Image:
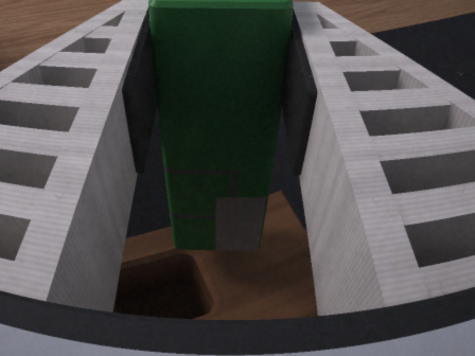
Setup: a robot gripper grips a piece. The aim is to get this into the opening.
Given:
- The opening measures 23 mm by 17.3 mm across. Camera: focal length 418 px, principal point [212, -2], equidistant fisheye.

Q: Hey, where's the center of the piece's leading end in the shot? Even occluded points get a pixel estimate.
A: [217, 227]
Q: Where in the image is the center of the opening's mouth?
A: [157, 292]
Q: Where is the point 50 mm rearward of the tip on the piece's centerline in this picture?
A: [220, 50]
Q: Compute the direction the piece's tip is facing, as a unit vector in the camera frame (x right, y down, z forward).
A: [0.00, 0.90, 0.44]
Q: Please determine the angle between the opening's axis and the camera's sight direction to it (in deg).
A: 16°
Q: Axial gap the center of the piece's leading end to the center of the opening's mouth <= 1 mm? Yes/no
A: no
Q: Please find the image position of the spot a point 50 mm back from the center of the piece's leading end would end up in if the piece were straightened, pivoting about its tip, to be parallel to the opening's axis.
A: [242, 76]
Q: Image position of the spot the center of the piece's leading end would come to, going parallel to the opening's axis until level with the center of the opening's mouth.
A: [214, 240]
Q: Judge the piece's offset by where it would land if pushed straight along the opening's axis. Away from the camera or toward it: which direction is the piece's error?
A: Away from the camera.
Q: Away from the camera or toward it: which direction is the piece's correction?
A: Toward the camera.
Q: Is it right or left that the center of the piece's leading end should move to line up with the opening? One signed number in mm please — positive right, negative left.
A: -13.0
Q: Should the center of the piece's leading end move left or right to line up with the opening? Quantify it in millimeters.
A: left, 13.0 mm
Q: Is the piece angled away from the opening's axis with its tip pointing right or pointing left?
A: right
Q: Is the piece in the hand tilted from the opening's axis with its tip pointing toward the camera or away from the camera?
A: toward
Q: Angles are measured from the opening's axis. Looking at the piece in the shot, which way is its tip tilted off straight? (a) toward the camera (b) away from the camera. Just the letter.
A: a
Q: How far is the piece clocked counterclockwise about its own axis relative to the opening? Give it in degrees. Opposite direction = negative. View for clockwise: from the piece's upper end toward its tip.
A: -24
